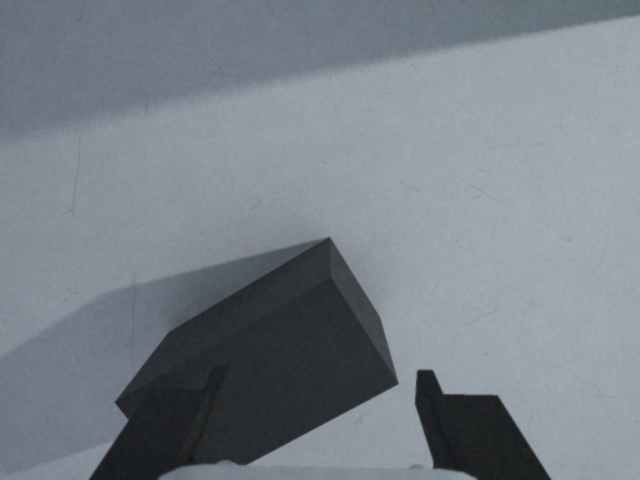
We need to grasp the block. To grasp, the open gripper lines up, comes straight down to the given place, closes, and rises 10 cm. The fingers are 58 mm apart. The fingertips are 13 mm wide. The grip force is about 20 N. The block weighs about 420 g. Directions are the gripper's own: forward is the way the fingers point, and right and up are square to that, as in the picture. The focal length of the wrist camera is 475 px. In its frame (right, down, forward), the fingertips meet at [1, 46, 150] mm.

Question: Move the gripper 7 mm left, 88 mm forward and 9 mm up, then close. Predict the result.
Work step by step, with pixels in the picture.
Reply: Open fingertips: [251, 271] and [369, 273]
Their height above the table: 36 mm
Way in: clear.
The fingers overlap it by 38 mm from their tips.
They meet a corner or a slope.
That's too steep for friction to hold.
Answer: It slips out as the fingers close.

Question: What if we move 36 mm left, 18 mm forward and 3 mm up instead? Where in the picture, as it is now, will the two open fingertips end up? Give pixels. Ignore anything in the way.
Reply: [139, 345] and [304, 348]

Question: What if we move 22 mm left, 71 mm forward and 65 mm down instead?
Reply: [218, 424] and [335, 426]

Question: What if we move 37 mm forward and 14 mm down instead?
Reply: [250, 365] and [396, 368]

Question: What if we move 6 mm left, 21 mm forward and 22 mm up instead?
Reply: [223, 293] and [389, 295]

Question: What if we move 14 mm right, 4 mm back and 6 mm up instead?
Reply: [275, 371] and [465, 374]

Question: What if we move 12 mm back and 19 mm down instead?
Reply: [226, 460] and [418, 464]

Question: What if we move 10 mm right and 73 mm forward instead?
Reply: [283, 300] and [407, 302]

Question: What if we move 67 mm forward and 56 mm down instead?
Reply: [262, 414] and [383, 416]
